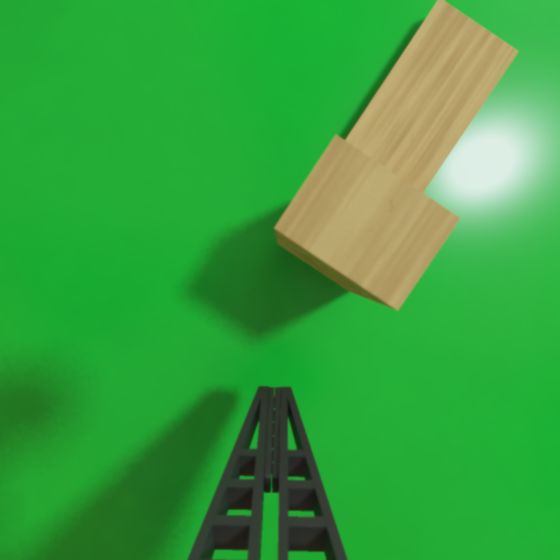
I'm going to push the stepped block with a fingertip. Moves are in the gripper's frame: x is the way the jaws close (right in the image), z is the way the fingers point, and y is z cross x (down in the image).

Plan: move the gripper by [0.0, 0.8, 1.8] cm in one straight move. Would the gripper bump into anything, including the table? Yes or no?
No
